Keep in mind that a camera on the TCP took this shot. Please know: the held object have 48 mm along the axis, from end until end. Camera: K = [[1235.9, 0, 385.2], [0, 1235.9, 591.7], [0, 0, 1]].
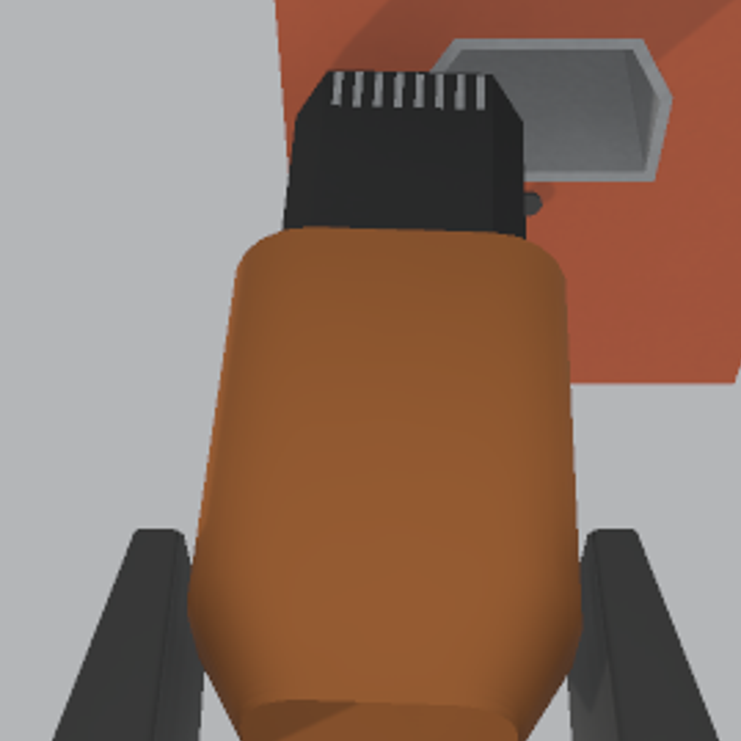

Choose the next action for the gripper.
Tilt the held object's tail end 2° to the right, pivoting on its leading end. Shift the held object 9 mm to the right. Then guide it straight in.
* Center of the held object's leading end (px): (409, 127)
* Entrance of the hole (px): (539, 113)
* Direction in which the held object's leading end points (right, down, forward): [0.04, -0.85, 0.53]
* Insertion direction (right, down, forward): [0.00, -0.84, 0.54]
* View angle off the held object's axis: 37°

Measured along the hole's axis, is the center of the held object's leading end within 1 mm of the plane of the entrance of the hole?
Yes
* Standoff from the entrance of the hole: 1 mm
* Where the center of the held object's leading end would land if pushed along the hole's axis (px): (409, 122)
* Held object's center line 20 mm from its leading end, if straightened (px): (412, 333)
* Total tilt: 2°
